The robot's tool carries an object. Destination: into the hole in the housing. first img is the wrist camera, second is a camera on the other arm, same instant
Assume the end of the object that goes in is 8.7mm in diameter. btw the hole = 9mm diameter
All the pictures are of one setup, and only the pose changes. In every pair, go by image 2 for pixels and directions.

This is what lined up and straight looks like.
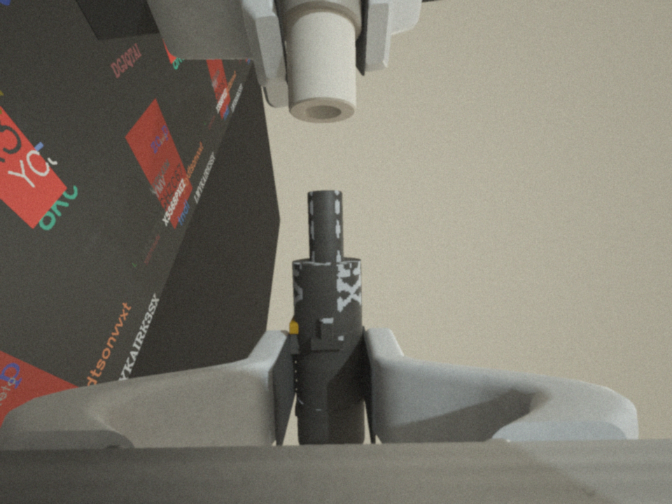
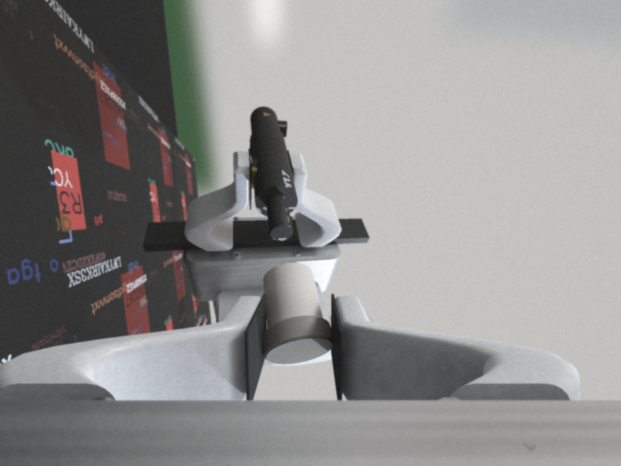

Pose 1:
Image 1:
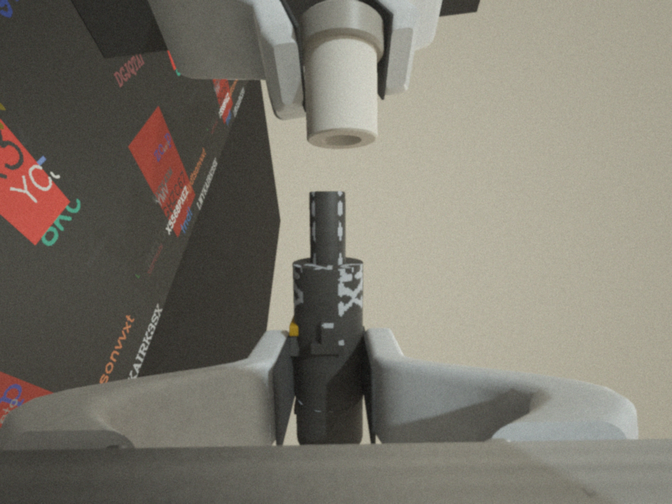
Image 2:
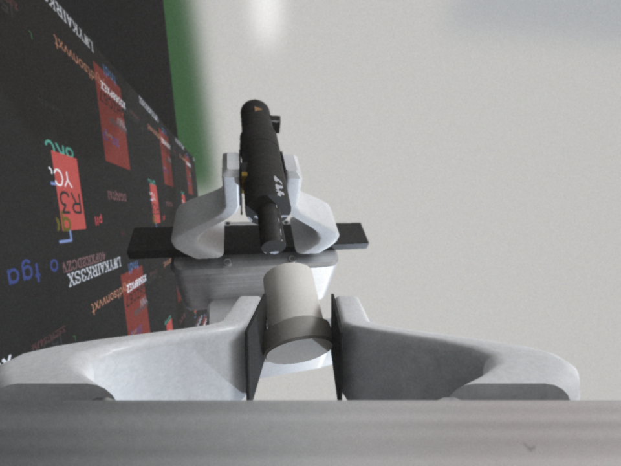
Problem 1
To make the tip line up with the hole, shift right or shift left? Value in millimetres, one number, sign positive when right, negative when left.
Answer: 3
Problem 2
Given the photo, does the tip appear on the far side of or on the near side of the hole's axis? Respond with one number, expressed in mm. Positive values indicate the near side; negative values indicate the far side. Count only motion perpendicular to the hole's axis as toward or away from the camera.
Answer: 2
